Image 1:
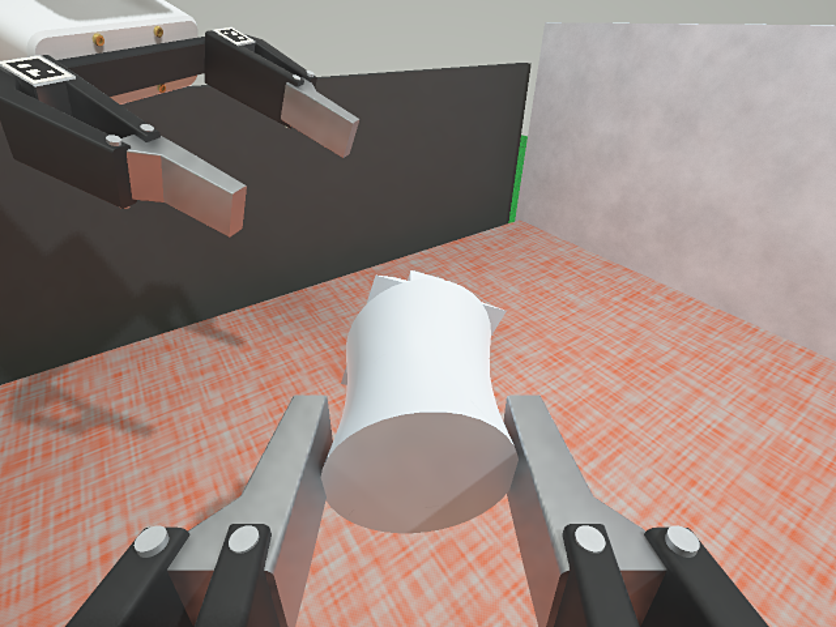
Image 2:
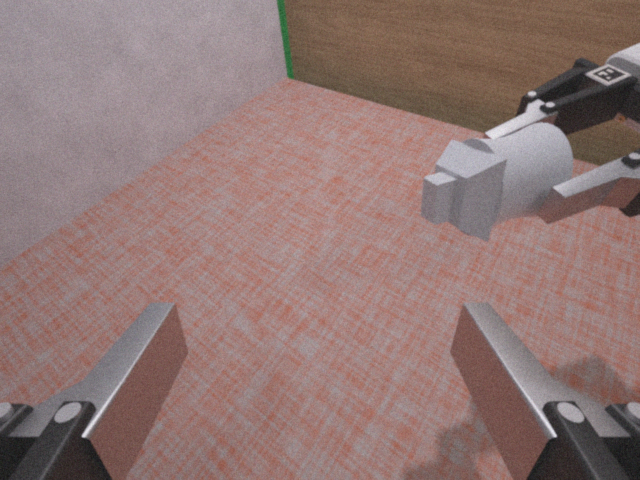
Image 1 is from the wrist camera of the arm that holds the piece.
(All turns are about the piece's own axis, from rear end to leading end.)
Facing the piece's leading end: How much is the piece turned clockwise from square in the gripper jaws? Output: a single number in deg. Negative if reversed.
-18.5
